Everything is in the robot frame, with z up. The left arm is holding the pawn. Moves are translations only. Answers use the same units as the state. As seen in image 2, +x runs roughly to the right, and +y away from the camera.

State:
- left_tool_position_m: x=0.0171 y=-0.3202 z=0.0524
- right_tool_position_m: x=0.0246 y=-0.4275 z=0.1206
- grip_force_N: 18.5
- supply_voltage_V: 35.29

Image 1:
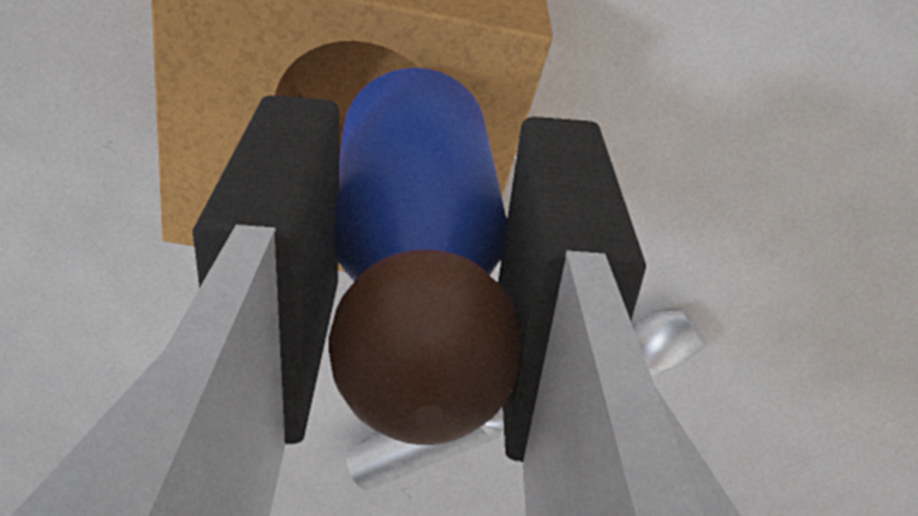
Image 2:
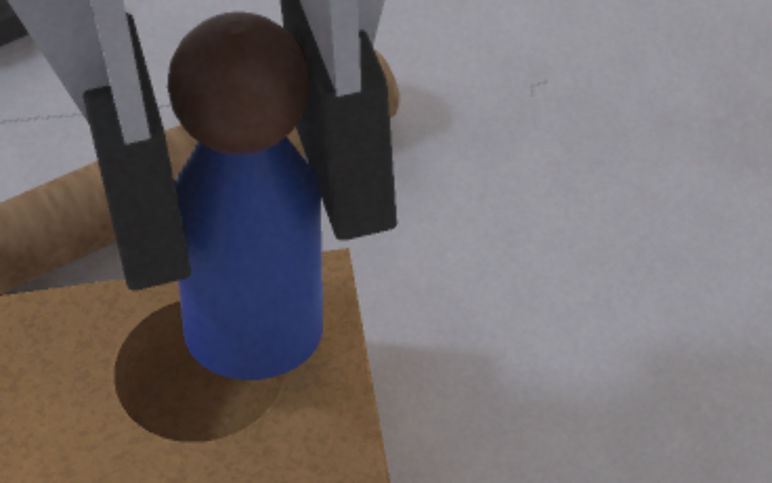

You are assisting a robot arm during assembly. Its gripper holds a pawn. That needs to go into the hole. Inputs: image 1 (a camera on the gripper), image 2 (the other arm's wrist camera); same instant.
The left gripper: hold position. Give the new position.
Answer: x=0.0171 y=-0.3202 z=0.0524
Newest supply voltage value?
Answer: 35.29 V
